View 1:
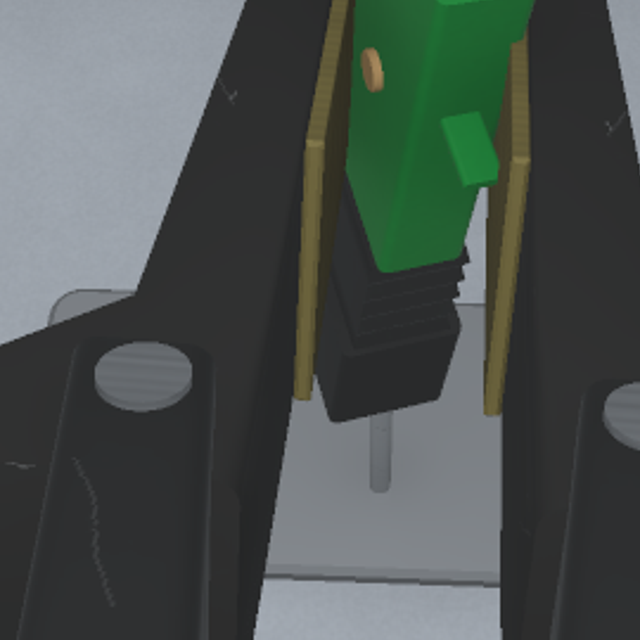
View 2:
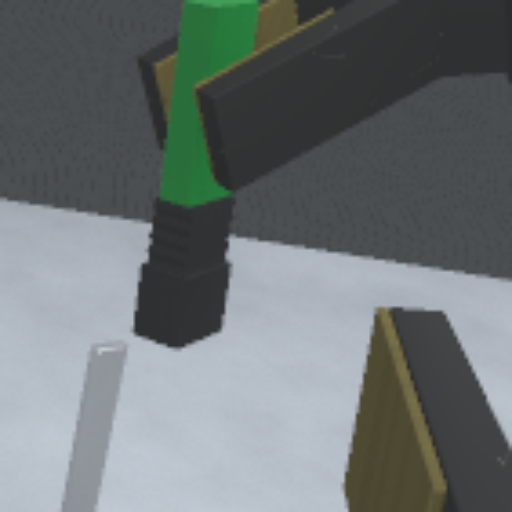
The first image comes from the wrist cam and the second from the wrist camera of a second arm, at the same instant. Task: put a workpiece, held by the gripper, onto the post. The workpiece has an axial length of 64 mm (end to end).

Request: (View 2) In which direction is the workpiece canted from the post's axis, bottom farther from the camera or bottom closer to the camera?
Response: Closer
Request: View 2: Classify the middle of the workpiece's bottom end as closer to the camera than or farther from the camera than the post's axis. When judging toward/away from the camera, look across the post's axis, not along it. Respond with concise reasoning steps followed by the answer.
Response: View 2: bottom at (177, 332), post at (109, 344)
View 1: bottom at (362, 336), post at (384, 208)
Let g be the gap along the axis, d the offset away from view 2's camera, and s the offset to the right in view 2
s ≈ 12.5 mm
In view 2 it looks 4.8 mm out along the axis: 0.9 g + 0.43 d - 0.01 s = 4.8
In view 1 it looks -12.3 mm out along the axis: 0.51 g - 0.58 d - 0.64 s = -12.3
Solving: g = 1.4 mm, d = 8.6 mm
Final answer: Farther
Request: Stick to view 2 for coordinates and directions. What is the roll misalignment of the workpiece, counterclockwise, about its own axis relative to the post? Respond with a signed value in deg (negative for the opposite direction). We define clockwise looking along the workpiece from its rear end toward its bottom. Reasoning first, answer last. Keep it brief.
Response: Across its bottom, its midline runs from (154, 324) to (201, 340)
Matched to the post, that would run from (161, 322) to (194, 342)
So it's rolled about 19° counterclockwise
Final answer: 19
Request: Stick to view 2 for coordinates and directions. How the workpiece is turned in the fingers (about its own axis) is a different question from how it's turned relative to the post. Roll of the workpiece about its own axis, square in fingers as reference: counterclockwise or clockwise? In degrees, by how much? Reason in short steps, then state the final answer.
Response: Across its bottom, its midline runs from (154, 324) to (201, 340)
Square in the fingers, that would run from (161, 322) to (193, 342)
So it's rolled about 21° counterclockwise
Final answer: 21° counterclockwise
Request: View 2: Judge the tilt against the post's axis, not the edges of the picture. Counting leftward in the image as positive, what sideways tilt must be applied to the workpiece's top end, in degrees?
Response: -4°
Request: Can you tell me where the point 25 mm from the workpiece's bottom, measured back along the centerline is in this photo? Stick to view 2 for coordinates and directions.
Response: (194, 209)
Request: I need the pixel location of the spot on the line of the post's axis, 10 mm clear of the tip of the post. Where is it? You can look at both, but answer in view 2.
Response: (118, 297)
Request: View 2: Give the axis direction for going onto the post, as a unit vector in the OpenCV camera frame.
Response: [-0.16, 0.87, 0.47]
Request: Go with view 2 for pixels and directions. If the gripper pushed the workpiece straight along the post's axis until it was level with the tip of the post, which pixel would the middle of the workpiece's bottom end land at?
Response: (176, 338)
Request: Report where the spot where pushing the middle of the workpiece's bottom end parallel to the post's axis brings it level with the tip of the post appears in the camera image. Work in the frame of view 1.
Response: (362, 342)
